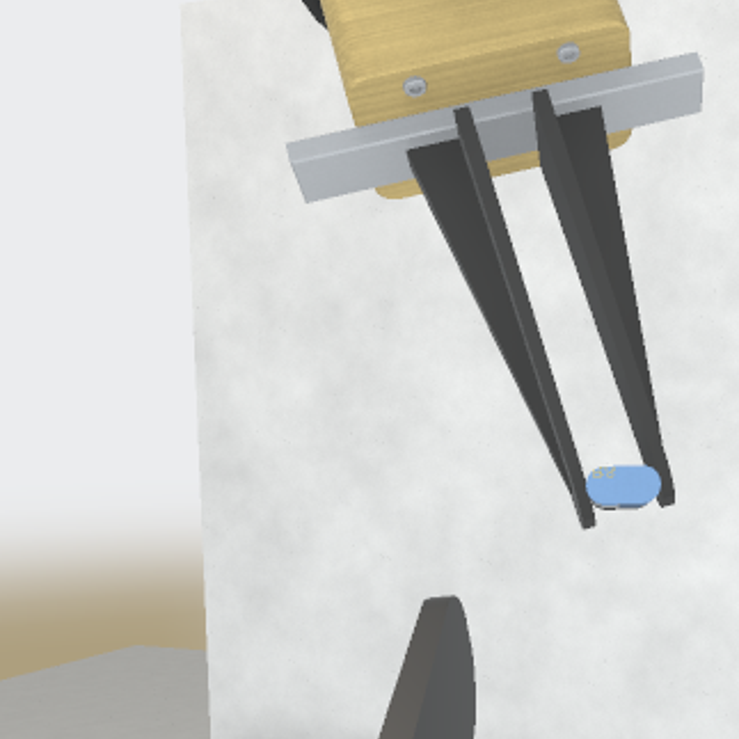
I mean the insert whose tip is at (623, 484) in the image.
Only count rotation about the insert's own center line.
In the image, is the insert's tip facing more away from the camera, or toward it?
Toward
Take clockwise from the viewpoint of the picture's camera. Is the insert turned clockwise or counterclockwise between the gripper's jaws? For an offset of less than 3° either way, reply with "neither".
Clockwise
